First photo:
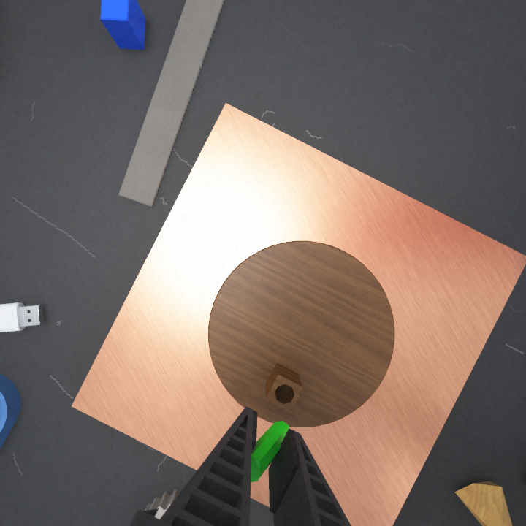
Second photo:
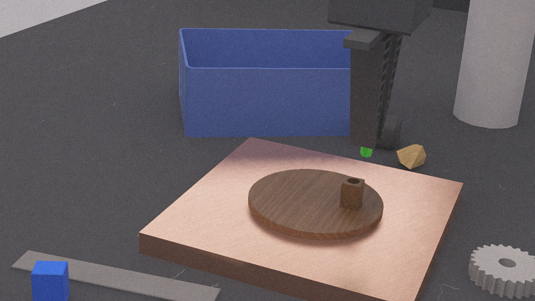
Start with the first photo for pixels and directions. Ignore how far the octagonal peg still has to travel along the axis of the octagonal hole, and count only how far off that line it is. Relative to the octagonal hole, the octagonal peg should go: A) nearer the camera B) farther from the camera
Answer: A

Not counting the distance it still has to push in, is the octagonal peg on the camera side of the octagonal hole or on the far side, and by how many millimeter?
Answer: On the far side, 5.9 mm.

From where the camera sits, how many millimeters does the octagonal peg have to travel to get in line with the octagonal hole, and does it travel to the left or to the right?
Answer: 3.6 mm, to the right

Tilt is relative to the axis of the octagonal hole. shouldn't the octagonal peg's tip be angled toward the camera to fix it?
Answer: yes

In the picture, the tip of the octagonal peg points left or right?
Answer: right

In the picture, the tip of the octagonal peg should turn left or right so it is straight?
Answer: left
